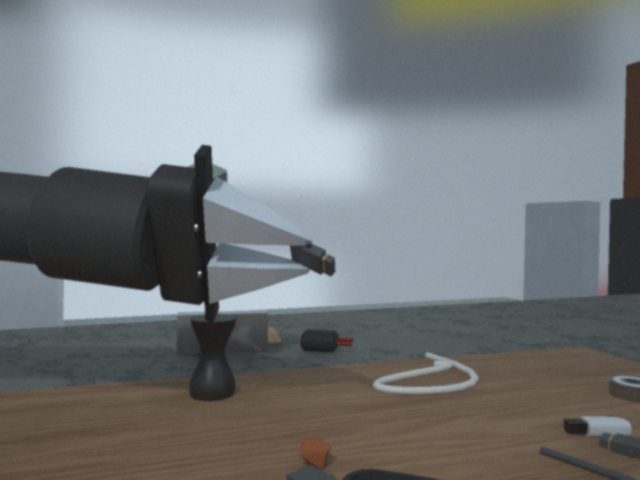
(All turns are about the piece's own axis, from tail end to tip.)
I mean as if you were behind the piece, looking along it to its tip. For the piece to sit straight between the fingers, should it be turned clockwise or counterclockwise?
Counterclockwise
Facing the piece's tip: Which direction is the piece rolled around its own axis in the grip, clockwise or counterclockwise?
Counterclockwise
